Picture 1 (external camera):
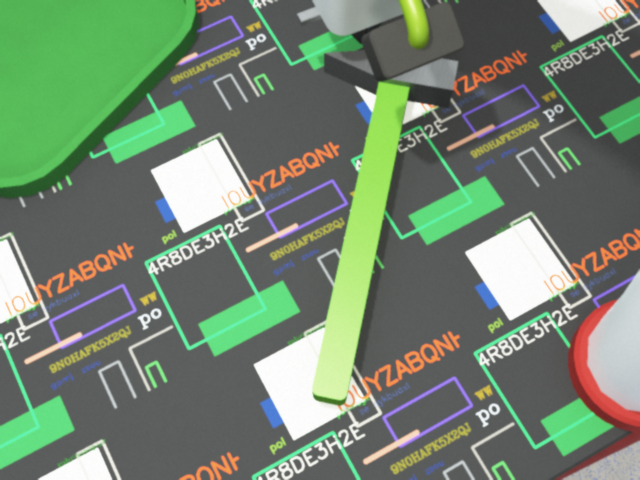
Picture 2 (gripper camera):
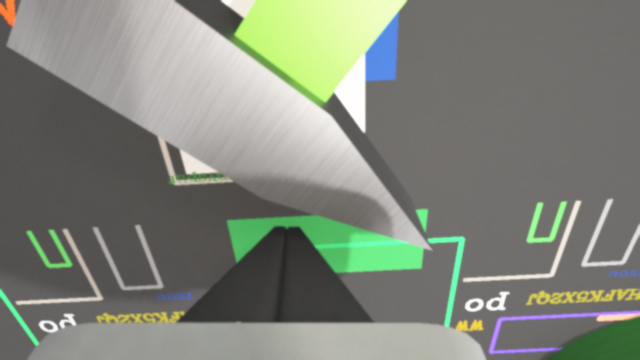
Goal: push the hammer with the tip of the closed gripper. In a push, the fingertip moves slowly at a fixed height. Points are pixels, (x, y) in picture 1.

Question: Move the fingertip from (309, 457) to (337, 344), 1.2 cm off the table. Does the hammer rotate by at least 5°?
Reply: No.
